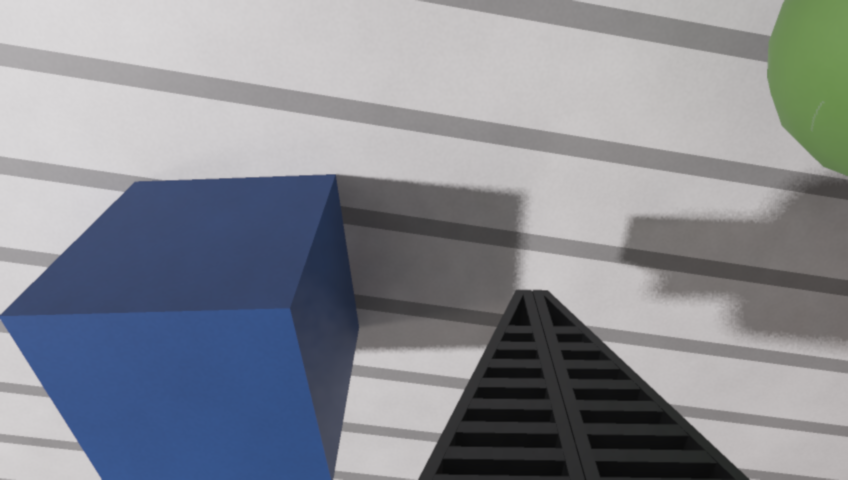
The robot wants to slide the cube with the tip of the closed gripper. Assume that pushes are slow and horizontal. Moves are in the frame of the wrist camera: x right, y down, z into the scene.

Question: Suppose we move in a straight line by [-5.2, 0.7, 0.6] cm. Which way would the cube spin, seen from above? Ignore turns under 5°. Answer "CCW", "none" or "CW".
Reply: none

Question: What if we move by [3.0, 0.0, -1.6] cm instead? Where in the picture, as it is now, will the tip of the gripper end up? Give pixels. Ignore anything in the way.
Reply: [716, 329]

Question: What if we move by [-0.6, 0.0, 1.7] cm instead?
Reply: [490, 306]

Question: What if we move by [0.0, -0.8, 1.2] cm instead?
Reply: [518, 273]

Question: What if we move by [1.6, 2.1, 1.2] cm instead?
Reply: [586, 401]

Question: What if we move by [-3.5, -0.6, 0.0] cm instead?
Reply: [357, 286]
